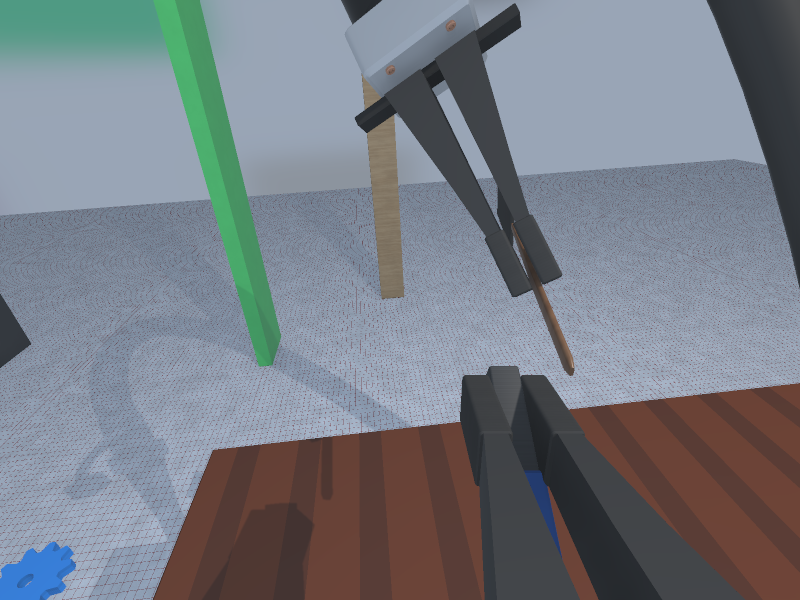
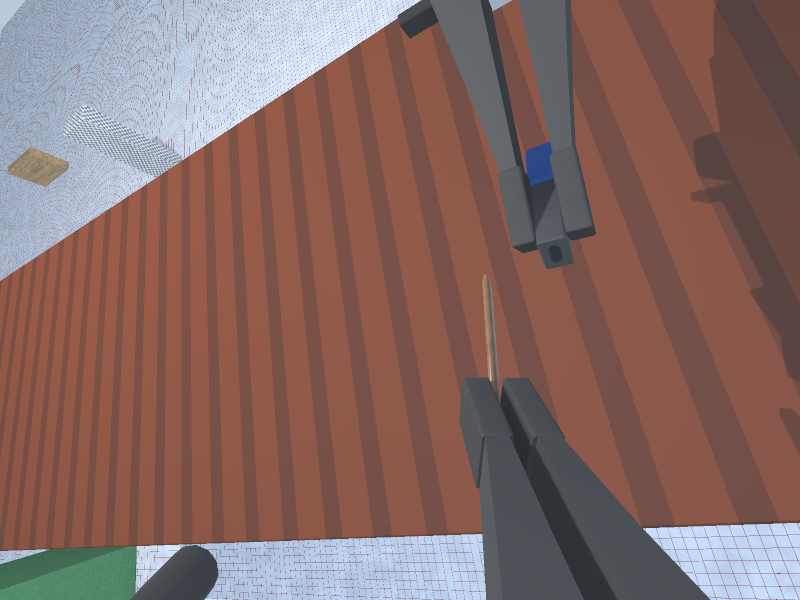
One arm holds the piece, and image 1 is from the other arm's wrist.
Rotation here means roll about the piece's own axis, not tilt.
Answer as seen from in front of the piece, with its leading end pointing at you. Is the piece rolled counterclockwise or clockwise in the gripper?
Clockwise
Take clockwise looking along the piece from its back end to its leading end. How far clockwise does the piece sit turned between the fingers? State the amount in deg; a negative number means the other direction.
-23.2
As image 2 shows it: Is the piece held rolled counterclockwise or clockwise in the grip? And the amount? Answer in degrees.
23.2 degrees counterclockwise
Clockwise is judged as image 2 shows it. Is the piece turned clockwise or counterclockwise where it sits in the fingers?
Counterclockwise
